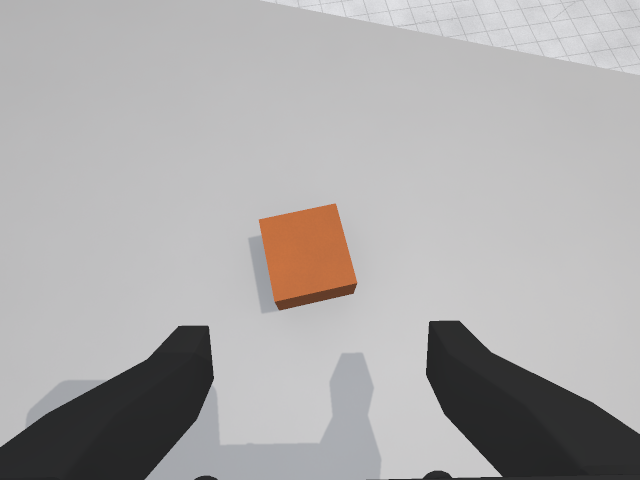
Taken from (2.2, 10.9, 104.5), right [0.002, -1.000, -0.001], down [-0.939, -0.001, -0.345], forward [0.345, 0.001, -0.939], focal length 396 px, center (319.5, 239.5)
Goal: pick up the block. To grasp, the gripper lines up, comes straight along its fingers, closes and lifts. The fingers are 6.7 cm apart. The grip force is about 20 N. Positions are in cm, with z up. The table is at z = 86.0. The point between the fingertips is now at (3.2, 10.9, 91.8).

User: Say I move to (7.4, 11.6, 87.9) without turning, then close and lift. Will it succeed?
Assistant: Yes

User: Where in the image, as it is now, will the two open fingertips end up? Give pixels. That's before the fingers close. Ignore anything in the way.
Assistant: (226, 261) and (379, 258)

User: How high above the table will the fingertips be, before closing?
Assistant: 1.9 cm

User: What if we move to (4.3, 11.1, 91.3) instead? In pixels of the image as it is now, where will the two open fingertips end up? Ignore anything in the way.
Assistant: (211, 321) and (413, 317)

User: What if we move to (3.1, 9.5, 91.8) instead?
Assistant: (254, 357) and (471, 353)
